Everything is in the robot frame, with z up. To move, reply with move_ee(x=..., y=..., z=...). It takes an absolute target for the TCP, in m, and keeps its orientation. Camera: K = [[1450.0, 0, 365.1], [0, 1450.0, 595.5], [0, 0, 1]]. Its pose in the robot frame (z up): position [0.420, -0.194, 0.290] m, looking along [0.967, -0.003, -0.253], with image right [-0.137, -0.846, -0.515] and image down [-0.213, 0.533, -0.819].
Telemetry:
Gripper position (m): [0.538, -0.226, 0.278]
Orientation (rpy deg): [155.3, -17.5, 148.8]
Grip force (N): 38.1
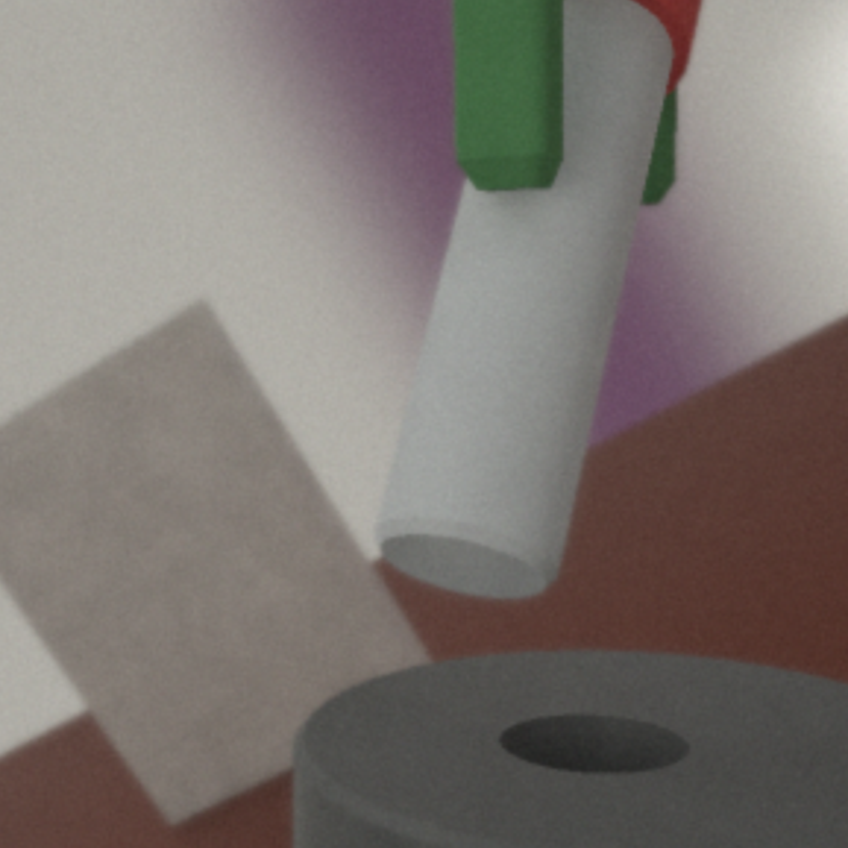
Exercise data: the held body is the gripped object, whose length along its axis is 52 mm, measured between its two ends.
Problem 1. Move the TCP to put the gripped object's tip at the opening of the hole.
move_ee(x=0.540, y=-0.228, z=0.260)

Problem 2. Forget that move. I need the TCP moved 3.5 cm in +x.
move_ee(x=0.573, y=-0.226, z=0.278)
